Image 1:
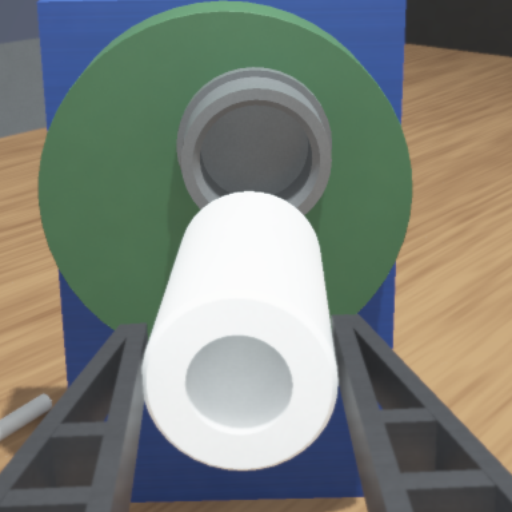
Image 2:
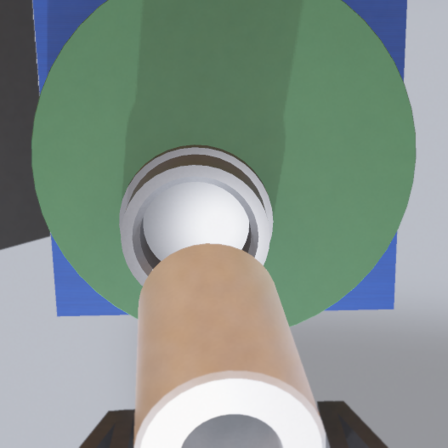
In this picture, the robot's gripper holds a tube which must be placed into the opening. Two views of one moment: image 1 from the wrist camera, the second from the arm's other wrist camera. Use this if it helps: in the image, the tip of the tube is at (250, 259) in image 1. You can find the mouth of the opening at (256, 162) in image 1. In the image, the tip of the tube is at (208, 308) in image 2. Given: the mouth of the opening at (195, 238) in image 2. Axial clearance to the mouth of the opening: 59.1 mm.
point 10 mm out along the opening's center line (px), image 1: (257, 173)
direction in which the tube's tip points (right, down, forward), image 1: [0.05, -0.21, 0.98]
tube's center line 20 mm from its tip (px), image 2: (215, 354)
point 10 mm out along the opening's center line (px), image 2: (194, 249)
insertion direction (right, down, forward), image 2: [-0.01, -0.28, 0.96]
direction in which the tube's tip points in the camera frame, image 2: [-0.08, -0.34, 0.94]
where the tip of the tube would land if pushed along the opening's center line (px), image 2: (208, 228)
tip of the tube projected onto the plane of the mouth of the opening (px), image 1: (243, 171)

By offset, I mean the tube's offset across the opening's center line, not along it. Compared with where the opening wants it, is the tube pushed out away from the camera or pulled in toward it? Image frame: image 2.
Pulled in

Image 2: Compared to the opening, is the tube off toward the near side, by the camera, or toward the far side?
Toward the near side, 2.8 mm.

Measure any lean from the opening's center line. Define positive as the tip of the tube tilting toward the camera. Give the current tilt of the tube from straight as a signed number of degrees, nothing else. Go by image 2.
3.6

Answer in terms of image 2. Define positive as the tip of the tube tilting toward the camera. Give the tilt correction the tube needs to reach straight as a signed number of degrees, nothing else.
-3.6

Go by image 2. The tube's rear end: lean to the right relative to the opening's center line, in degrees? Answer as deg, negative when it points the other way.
3.8
